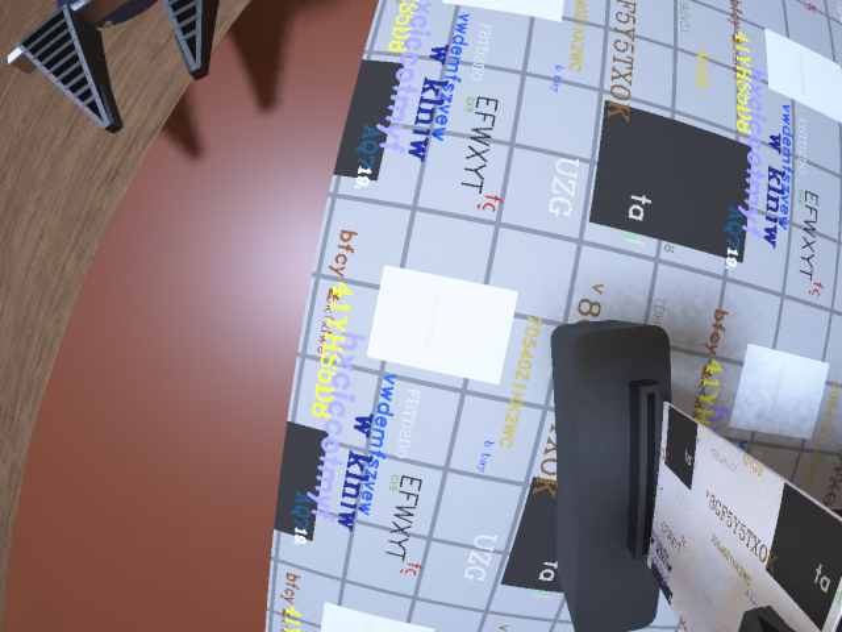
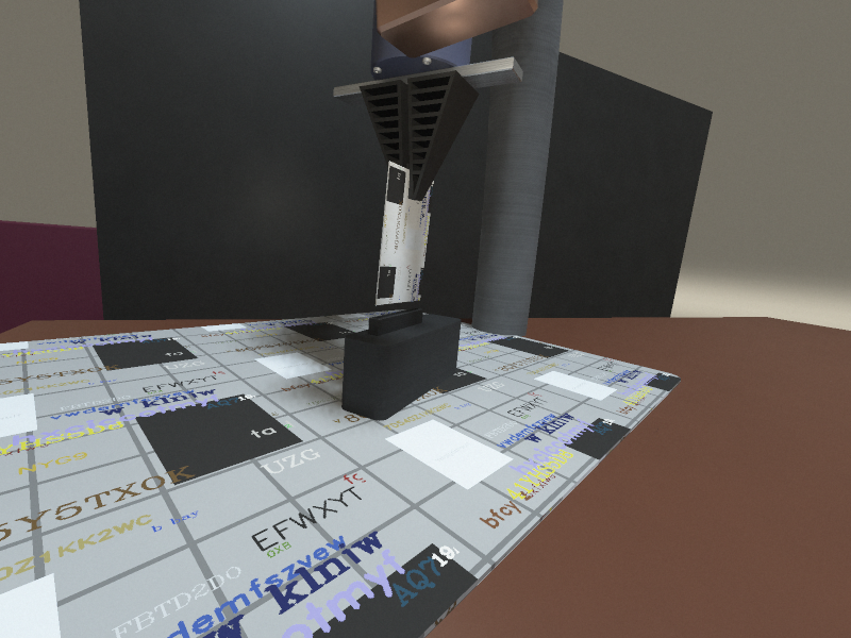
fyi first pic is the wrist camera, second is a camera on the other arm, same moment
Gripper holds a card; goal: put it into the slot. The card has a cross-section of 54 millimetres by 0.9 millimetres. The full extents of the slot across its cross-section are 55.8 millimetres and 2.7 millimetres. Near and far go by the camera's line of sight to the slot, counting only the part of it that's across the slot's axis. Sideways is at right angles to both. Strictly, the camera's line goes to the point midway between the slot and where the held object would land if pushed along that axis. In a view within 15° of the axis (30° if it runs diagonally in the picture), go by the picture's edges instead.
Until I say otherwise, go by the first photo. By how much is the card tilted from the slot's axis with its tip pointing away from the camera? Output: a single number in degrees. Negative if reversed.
0

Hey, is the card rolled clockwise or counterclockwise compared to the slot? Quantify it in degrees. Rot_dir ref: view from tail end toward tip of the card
clockwise, 3 degrees

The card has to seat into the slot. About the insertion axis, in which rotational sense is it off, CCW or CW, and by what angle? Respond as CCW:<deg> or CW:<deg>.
CW:3
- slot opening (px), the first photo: (650, 478)
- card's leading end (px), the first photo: (658, 487)
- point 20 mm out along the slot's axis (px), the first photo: (674, 503)
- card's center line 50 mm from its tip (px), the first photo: (728, 574)
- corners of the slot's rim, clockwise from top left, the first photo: (647, 393), (655, 392), (649, 553), (642, 554)
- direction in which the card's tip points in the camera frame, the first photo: [0.14, -0.05, 0.99]
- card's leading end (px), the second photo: (399, 302)
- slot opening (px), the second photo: (398, 312)
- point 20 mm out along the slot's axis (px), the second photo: (400, 284)
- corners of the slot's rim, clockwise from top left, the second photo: (374, 317), (416, 308), (419, 308), (377, 318)
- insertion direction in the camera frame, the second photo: [-0.08, 0.98, 0.19]
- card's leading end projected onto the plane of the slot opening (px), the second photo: (398, 312)
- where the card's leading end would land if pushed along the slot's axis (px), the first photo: (650, 479)

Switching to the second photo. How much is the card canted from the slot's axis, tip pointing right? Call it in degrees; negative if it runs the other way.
-2

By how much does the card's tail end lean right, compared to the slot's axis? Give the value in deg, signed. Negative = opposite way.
2
